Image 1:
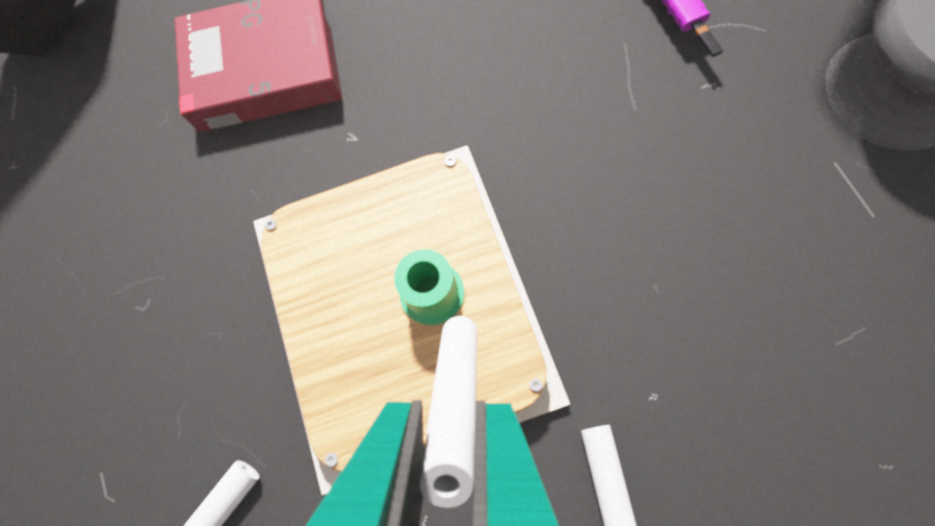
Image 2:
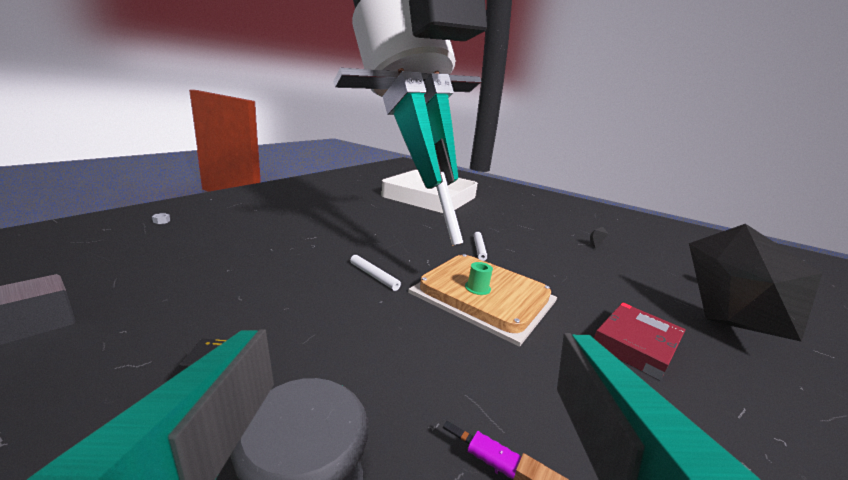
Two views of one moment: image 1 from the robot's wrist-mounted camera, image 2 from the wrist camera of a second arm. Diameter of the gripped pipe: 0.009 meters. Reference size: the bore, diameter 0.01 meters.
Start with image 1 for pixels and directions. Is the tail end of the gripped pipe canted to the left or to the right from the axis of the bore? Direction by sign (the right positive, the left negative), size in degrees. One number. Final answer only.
2
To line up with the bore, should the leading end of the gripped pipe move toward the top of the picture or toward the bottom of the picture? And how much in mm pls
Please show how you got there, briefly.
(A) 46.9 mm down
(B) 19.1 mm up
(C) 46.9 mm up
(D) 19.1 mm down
Leading end at [460, 332], bore at [423, 276]
Gap along the axis ≈ 13.9 mm
Pushed straight in, it lands at [464, 341]
Its miss has a component of 64.9 px toward the bottom of the picture
Scale that way ≈ 3.39 px/mm
Offset = 64.9 / 3.39 = 19.1 mm
=> B
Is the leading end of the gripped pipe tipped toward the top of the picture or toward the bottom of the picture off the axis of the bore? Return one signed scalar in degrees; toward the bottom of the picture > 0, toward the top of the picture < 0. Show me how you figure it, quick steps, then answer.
Leading end at [460, 332]
50 mm back along its center line: [449, 452]
If it were straight, that would be at [435, 284]
The difference has a component of 162.4 px toward the bottom of the picture
At about 5.79 px/mm, that's 162.4 / 5.79 = 28.0 mm
Its tail end leans asin(28.0 / 50) = 34° that way, so its leading end points toward the top of the picture
=> -34
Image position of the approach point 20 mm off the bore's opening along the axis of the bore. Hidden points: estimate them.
[411, 256]
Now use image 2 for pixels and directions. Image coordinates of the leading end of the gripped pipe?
[457, 243]
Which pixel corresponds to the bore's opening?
[481, 266]
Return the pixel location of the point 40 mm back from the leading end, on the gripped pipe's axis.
[444, 196]
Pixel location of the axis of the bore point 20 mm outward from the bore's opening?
[486, 244]
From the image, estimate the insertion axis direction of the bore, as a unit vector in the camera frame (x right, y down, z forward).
[-0.11, 0.91, 0.39]
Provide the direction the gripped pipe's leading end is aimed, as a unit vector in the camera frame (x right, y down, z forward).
[0.26, 0.96, -0.07]
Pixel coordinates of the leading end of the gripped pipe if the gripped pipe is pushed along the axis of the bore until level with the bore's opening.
[455, 259]
